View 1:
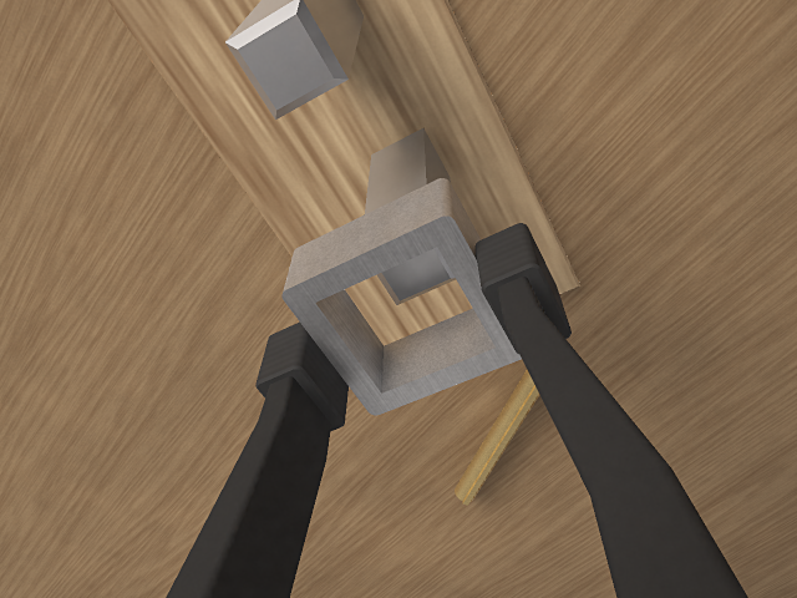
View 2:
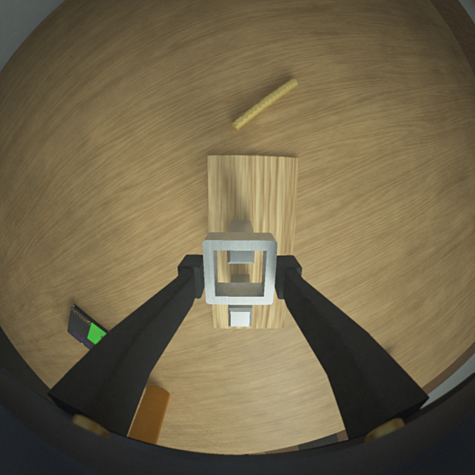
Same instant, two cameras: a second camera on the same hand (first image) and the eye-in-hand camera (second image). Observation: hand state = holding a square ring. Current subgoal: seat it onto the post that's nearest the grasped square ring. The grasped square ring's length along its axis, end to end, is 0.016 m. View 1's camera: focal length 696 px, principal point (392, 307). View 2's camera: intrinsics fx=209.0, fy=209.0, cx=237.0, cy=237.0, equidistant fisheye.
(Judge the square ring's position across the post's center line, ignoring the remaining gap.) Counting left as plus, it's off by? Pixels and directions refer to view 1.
1.0 mm

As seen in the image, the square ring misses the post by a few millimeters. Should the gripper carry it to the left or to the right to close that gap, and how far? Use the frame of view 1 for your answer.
To the right, 1.0 mm

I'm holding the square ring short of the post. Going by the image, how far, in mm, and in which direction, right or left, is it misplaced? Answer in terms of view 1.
1.0 mm, left

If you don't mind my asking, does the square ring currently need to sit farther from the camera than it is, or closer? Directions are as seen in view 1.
farther

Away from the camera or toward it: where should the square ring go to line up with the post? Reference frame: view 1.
Away from it
